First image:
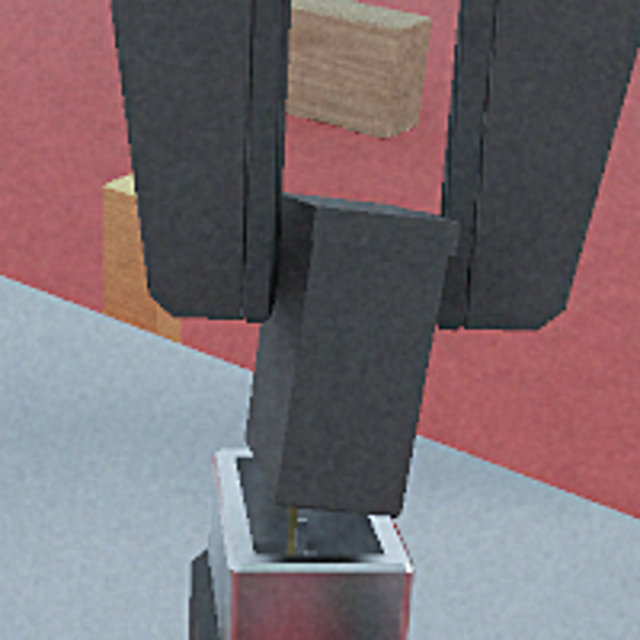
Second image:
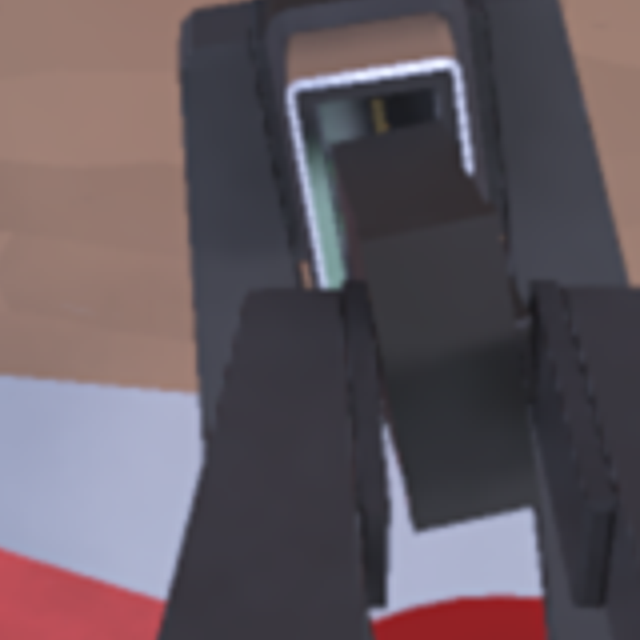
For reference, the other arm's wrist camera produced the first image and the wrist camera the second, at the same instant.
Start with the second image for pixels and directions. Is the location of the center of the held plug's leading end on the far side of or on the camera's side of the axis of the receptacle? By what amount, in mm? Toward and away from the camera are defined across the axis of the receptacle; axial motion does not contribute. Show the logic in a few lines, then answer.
The second image: leading end at (406, 256), receptacle at (393, 219)
The first image: leading end at (315, 477), receptacle at (303, 501)
Let g be the gap along the axis, d the offset away from the second image's camera, and s the offset to the right in the second image
s ≈ 0.5 mm
In the second image it looks 2.9 mm out along the axis: 0.52 g + 0.85 d = 2.9
In the first image it looks 1.8 mm out along the axis: 0.94 g - 0.34 d + 0.04 s = 1.8
Solving: g = 2.6 mm, d = 1.8 mm
Final answer: far side, 1.8 mm

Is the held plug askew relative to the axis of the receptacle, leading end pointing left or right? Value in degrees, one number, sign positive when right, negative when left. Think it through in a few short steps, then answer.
Leading end at (406, 256)
10 mm back along its center line: (430, 316)
If it were straight, that would be at (416, 332)
The difference has a component of 15.3 px right
At about 14.22 px/mm, that's 15.3 / 14.22 = 1.1 mm
Its tail end leans asin(1.1 / 10) = 6° that way, so its leading end points left
Final answer: -6

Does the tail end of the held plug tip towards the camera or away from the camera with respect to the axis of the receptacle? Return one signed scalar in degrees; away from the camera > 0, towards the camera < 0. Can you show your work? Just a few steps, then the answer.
If it were straight, the held plug would be seen about 33° from end-on
It's seen about 27° from end-on
Its tail end leans 33 - 27 = 6° towards the camera, so its leading end points away from the camera
Final answer: -6

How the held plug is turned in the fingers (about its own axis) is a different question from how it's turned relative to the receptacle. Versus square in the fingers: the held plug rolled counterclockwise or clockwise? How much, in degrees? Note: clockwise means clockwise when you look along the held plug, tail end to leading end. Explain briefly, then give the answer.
Across its leading end, its midline runs from (351, 268) to (461, 245)
Square in the fingers, that would run from (350, 259) to (461, 254)
So it's rolled about 10° counterclockwise
Final answer: counterclockwise, 10°

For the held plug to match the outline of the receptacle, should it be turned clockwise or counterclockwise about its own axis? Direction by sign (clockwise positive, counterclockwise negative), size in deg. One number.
1
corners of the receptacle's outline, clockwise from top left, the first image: (234, 455), (344, 455), (386, 555), (254, 555)
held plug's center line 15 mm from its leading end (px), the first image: (348, 266)
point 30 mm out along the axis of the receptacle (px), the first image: (328, 69)
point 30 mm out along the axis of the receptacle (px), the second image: (427, 470)
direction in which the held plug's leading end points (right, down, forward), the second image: [-0.10, -0.39, 0.91]
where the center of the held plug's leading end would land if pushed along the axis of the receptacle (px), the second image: (403, 239)
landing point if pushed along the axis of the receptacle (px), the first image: (313, 510)

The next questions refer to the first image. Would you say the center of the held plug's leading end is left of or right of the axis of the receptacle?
right

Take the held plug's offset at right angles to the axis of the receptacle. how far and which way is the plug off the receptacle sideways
0.8 mm right
